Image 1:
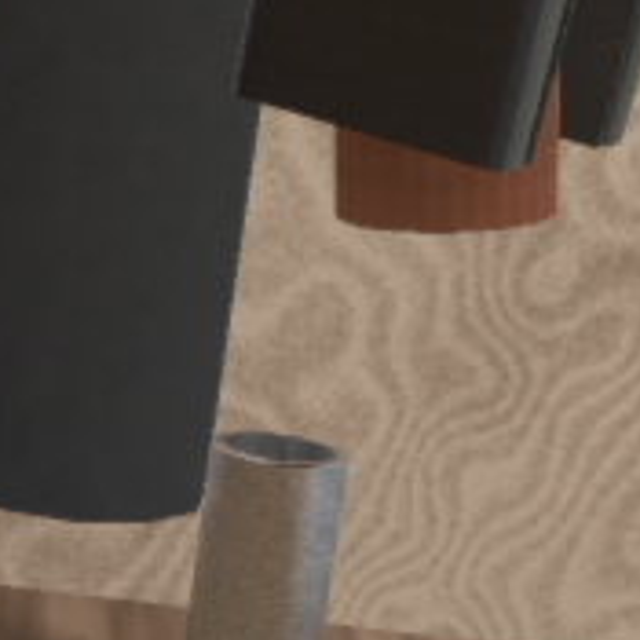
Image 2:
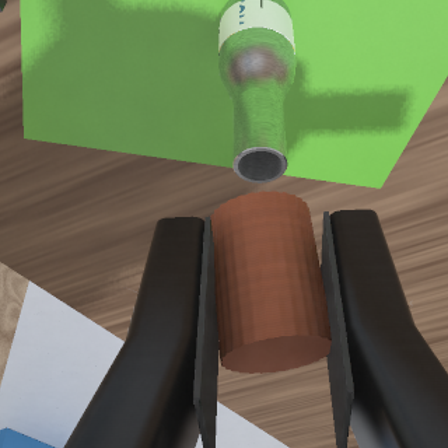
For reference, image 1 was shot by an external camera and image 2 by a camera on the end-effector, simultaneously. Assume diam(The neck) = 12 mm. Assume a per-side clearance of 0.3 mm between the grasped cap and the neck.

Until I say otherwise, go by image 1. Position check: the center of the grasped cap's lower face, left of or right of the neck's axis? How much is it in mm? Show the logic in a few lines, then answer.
Leading end at x=445, y=213, neck at x=281, y=447
Gap along the axis ≈ 22.0 mm
Pushed straight on, it lands at x=402, y=474
Its miss has a component of 124.1 px right
Scale that way ≈ 11.76 px/mm
Offset = 124.1 / 11.76 = 10.6 mm
=> Right, 10.6 mm

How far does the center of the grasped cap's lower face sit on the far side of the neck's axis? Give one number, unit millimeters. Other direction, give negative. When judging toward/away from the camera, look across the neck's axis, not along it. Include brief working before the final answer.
Image 1: leading end at x=445, y=213, neck at x=281, y=447
Image 2: leading end at x=259, y=217, neck at x=260, y=166
Let g be the gap along the axis, d the offset away from image 1's camera, and s the offset to the right in image 1
s ≈ 10.6 mm
In image 1 it looks 20.7 mm out along the axis: 0.98 g + 0.21 d = 20.7
In image 2 it looks -0.3 mm across the axis (right is positive): -0.94 d - 0.33 s = -0.3
Solving: g = 21.9 mm, d = -3.4 mm
=> -3.4
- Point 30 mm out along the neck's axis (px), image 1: x=334, y=89
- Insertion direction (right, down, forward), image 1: [-0.13, 0.92, 0.36]
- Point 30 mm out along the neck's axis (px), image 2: x=263, y=288
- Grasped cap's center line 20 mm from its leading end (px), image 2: x=274, y=326
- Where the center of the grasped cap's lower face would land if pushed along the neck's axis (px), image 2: x=257, y=131
